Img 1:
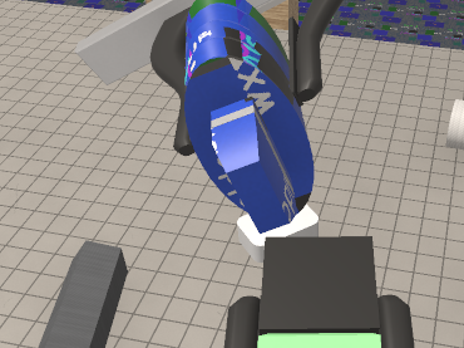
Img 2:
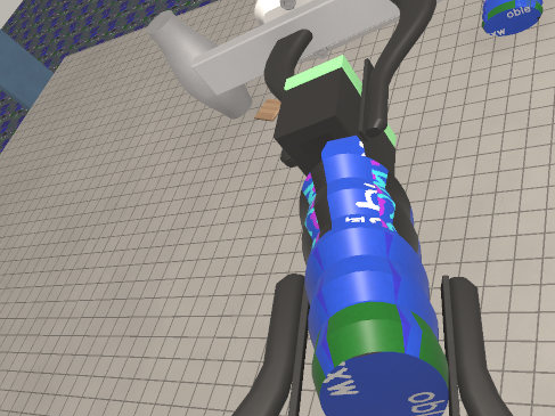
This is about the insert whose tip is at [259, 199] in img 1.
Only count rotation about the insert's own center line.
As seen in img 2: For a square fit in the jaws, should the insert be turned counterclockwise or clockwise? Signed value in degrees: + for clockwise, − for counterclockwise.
10
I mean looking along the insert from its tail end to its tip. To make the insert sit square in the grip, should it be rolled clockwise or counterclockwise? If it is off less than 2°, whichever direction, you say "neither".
clockwise
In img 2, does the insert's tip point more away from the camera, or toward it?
away
